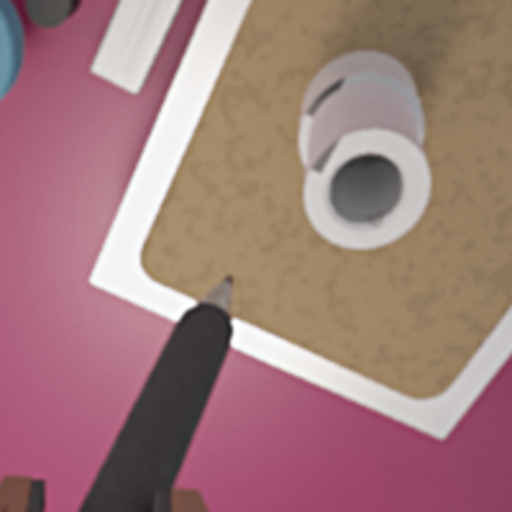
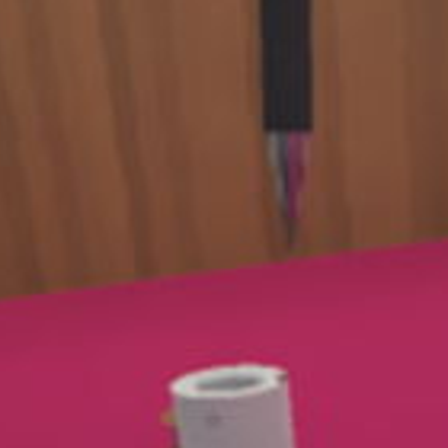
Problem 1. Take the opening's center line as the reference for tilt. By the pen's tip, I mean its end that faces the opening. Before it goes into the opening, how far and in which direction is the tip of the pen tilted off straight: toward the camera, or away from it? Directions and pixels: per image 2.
4.4° toward the camera
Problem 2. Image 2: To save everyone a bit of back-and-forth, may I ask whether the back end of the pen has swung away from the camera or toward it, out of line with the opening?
Away
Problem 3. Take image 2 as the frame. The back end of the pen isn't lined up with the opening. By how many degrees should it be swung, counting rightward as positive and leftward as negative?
-4.5°
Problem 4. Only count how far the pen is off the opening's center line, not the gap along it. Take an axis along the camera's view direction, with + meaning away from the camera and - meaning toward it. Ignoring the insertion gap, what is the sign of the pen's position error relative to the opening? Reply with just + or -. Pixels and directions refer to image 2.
+
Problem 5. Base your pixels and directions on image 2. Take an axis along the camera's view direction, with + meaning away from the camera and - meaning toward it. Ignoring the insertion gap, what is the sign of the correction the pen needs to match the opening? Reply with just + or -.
-
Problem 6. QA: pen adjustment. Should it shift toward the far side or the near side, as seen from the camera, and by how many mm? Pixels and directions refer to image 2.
Near side, 22 mm
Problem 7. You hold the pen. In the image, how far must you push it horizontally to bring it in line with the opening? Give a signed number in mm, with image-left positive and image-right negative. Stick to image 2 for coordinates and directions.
+17 mm
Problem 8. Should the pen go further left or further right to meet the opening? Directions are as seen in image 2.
left
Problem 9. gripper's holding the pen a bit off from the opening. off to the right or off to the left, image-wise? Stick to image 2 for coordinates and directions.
to the right
